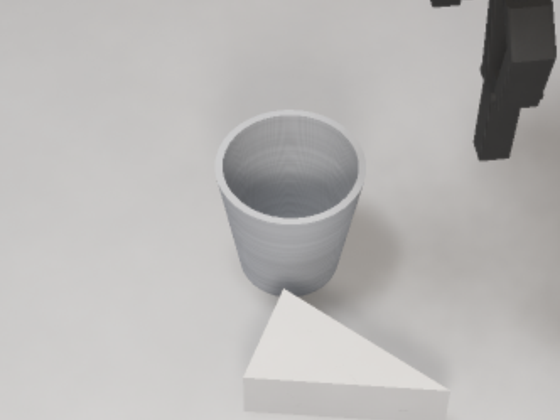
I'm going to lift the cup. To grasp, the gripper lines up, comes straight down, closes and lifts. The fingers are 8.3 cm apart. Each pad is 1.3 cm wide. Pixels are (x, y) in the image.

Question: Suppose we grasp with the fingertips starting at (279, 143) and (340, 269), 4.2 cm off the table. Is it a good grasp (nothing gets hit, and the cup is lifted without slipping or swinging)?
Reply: Yes
